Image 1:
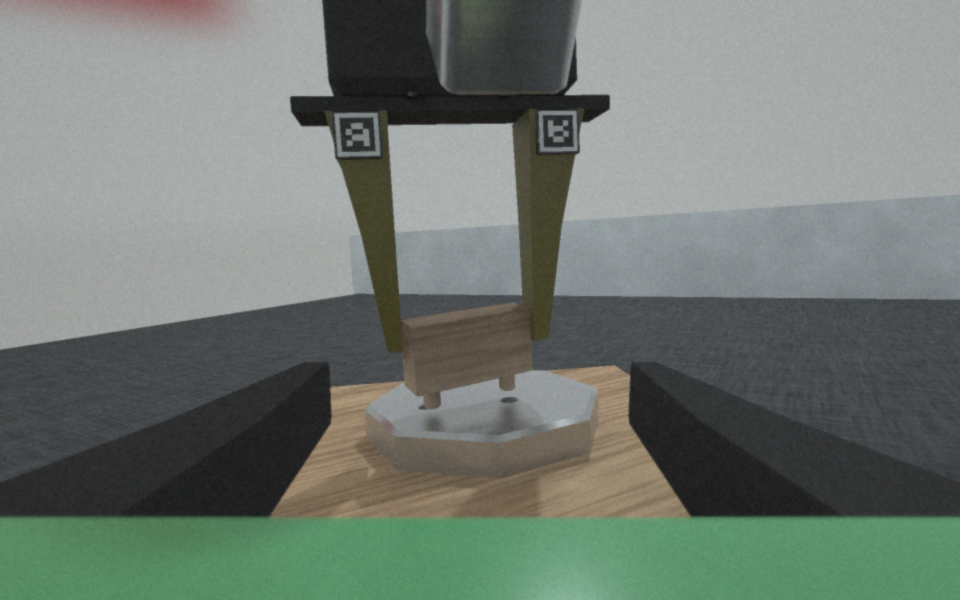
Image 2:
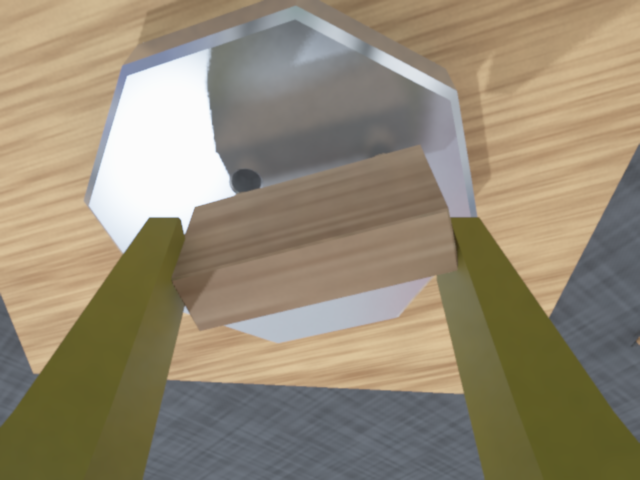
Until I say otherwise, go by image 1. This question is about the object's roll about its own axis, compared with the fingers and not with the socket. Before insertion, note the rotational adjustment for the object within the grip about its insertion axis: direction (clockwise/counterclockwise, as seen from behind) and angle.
Clockwise, 16°

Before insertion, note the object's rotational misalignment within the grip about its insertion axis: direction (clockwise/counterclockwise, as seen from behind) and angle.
Counterclockwise, 16°

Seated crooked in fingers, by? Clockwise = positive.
-16°

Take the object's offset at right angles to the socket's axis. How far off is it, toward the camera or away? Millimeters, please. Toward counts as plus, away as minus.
+3 mm

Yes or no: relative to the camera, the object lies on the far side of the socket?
No

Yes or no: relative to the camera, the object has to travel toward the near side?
No

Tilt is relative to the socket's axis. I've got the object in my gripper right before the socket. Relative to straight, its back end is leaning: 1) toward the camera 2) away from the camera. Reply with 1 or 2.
1

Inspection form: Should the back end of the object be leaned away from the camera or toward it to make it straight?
The back end should be leaned 6° away from the camera.

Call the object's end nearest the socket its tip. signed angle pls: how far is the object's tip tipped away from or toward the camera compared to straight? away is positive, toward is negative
+6°

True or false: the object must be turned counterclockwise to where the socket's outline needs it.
False

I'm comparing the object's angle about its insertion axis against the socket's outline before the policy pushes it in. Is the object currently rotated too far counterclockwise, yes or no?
Yes.

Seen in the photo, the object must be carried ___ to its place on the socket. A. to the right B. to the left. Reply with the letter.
B

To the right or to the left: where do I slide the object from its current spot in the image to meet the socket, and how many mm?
To the left, 1 mm
